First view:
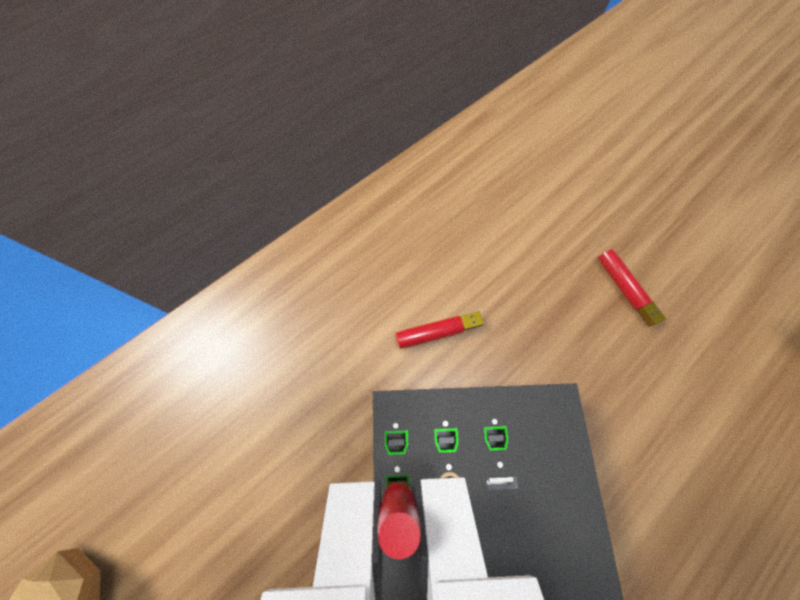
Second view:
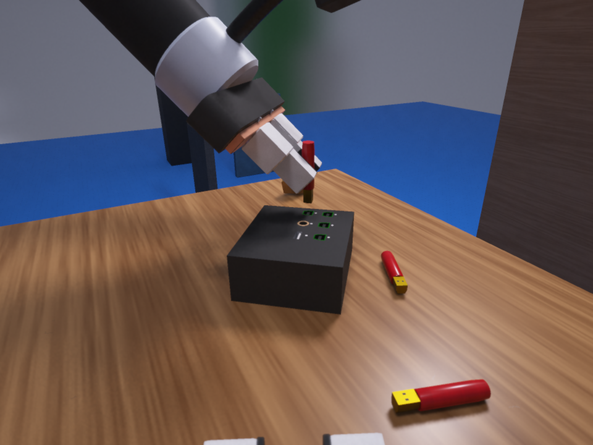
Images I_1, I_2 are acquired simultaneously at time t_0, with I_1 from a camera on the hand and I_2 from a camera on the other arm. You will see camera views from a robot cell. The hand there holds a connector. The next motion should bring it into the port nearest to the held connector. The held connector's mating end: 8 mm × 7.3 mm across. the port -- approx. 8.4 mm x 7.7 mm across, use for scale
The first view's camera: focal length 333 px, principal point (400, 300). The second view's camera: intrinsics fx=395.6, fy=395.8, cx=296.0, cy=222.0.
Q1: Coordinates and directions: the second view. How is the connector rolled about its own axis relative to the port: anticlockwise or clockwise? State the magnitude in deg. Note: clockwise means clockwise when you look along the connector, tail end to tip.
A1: 0.0 degrees
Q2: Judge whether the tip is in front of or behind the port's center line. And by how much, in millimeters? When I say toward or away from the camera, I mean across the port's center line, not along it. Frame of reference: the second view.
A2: 0.0 mm
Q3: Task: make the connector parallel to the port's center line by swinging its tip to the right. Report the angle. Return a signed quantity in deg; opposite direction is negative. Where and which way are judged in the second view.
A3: 0.0
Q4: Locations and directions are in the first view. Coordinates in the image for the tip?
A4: (398, 492)
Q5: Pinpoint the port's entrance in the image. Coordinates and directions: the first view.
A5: (397, 487)
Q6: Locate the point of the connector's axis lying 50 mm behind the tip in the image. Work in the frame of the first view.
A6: (399, 534)
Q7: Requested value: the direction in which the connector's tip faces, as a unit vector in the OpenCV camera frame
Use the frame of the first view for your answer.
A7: [-0.01, 0.34, 0.94]
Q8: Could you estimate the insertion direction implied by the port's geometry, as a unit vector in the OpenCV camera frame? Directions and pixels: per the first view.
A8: [-0.01, 0.34, 0.94]
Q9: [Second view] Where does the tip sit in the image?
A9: (308, 201)
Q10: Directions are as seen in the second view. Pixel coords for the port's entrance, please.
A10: (308, 212)
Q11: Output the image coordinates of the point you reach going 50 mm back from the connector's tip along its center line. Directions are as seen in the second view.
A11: (308, 142)
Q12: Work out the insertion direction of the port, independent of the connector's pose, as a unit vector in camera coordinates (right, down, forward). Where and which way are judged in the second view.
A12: [0.01, 0.91, 0.42]
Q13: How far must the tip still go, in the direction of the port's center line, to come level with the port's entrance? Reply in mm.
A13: 10.3 mm
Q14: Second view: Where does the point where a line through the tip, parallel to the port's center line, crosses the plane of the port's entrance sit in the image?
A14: (308, 212)
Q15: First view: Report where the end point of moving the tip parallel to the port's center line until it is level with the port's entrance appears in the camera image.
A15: (397, 487)
